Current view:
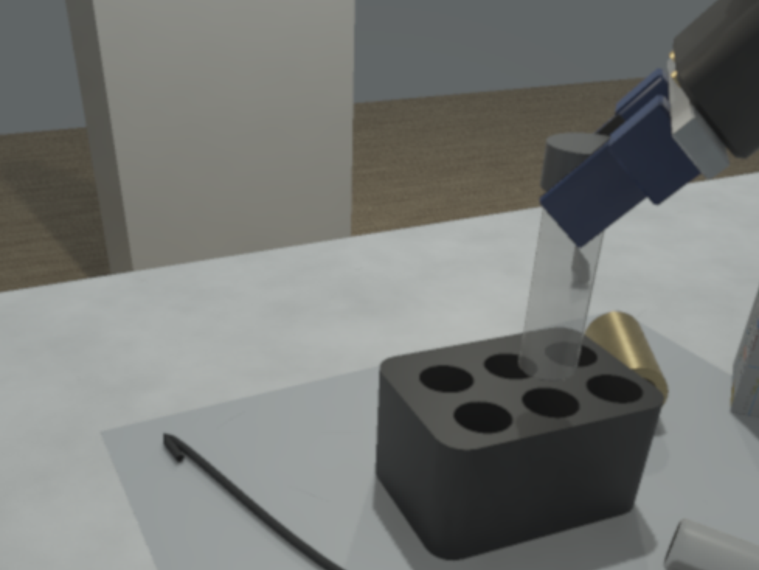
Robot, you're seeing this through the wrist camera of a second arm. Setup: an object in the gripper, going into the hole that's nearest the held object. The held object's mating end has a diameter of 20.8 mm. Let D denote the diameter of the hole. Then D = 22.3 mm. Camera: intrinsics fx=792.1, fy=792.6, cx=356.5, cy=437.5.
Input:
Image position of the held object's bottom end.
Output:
(546, 368)

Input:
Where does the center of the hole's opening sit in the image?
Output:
(550, 402)

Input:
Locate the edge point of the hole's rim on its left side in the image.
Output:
(521, 397)

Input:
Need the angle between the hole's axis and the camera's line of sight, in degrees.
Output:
59

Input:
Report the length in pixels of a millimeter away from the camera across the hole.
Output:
1.3

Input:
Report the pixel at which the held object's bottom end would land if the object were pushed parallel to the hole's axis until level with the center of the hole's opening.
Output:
(538, 411)

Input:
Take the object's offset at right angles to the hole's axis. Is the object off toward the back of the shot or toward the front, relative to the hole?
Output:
Toward the front

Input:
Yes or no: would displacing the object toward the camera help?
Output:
No

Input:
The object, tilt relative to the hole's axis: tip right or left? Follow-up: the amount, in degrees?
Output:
0°
